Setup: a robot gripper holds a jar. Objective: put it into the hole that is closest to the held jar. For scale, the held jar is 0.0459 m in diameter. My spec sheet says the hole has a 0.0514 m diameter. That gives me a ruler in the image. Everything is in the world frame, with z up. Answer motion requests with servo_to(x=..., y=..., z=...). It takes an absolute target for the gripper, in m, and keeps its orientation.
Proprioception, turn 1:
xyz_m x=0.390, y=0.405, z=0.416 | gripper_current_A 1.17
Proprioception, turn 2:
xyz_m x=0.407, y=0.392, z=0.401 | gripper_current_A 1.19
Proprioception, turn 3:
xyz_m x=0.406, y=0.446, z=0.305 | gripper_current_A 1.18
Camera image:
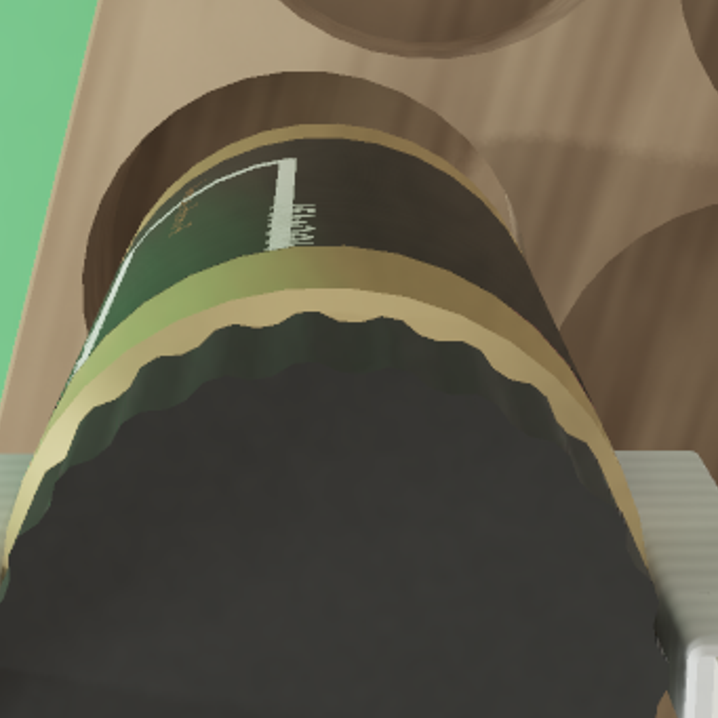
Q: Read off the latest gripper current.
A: 1.18 A

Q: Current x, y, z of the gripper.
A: x=0.406, y=0.446, z=0.305
